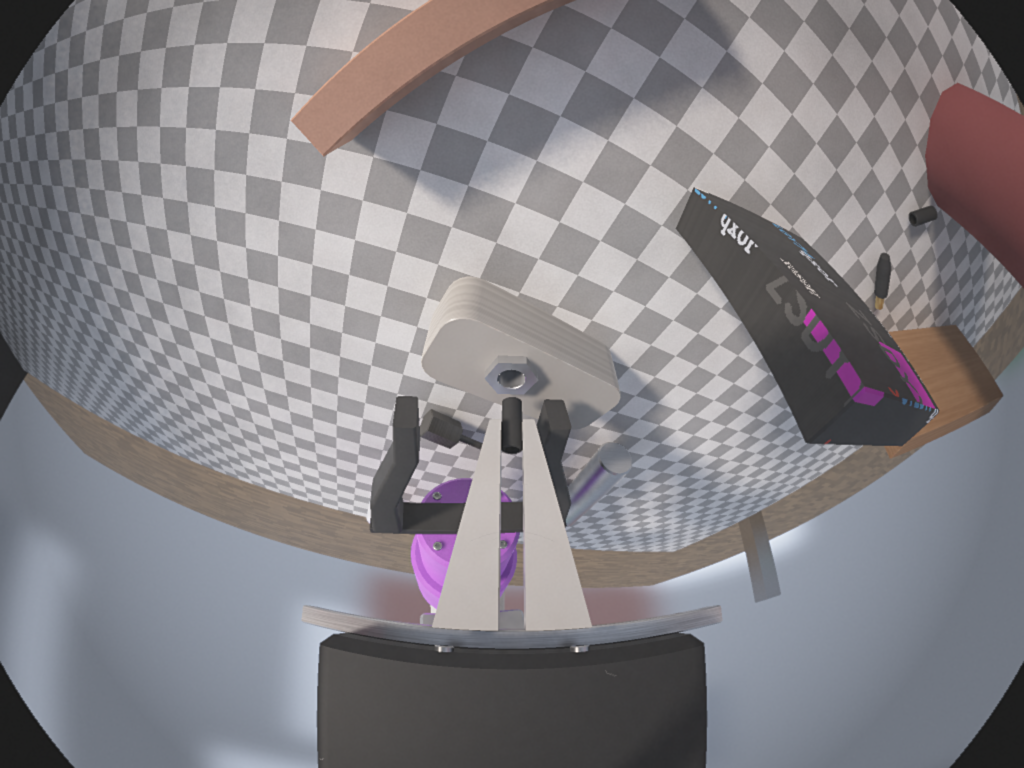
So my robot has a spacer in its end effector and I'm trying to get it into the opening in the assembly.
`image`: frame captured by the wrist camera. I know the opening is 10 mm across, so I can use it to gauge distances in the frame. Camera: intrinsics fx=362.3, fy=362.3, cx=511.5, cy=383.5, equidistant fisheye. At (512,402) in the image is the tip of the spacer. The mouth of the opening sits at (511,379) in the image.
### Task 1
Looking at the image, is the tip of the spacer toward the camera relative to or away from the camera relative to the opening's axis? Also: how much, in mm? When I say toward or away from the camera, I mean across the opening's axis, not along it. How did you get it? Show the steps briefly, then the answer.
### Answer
Tip at (512,402), opening at (511,379)
Gap along the axis ≈ 5.2 mm
Pushed straight in, it lands at (512,391)
Its miss has a component of 12.1 px away from the camera
Scale that way ≈ 1.75 px/mm
Offset = 12.1 / 1.75 = 6.9 mm
Answer: away, 6.9 mm

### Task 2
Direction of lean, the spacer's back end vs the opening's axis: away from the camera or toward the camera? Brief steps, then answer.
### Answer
Tip at (512,402)
10 mm back along its center line: (512,426)
If it were straight, that would be at (511,424)
The difference has a component of 1.3 px away from the camera
At about 1.59 px/mm, that's 1.3 / 1.59 = 0.8 mm
Its back end leans asin(0.8 / 10) = 5° that way, so its tip points toward the camera
Answer: away
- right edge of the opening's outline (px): (525,379)
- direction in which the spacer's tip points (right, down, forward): [0.00, -0.81, 0.59]
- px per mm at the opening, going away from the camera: 1.8
